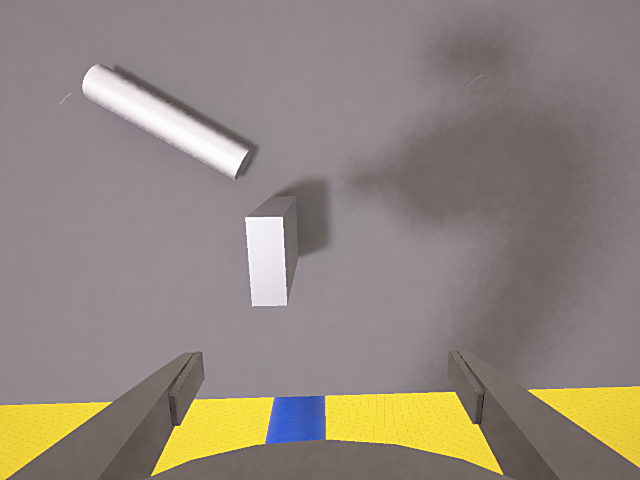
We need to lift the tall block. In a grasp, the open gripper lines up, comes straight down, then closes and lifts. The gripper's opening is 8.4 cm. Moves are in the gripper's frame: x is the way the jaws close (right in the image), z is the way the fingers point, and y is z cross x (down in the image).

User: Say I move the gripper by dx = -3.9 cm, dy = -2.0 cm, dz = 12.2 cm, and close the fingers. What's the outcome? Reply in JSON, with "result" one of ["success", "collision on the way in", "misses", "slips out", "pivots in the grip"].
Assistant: {"result": "misses"}

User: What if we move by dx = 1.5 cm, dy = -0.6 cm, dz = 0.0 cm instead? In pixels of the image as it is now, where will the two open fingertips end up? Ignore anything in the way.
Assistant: [245, 349] and [492, 347]

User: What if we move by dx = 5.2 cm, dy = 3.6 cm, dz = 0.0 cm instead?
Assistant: [352, 451] and [581, 450]
